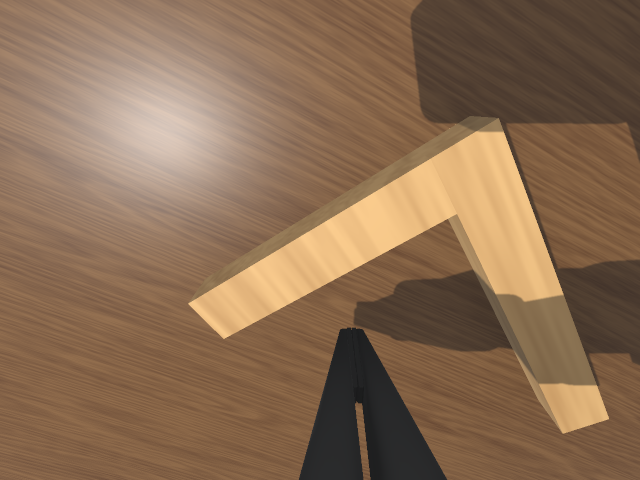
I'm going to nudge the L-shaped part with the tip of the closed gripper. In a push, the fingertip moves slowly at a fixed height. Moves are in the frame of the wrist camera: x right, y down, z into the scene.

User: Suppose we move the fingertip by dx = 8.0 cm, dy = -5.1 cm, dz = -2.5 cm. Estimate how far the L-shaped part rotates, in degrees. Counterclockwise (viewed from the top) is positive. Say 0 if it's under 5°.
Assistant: 0
